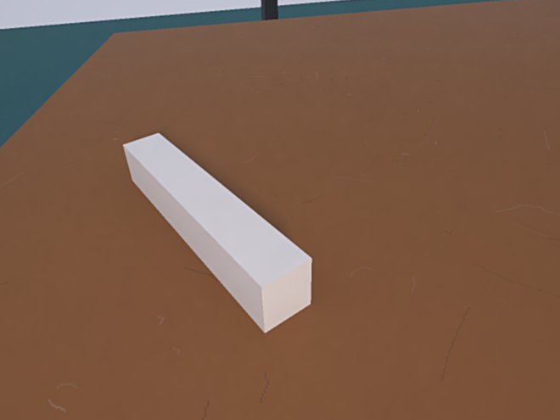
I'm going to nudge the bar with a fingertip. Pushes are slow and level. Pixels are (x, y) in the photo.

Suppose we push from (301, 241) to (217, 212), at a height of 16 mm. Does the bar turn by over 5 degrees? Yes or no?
Yes
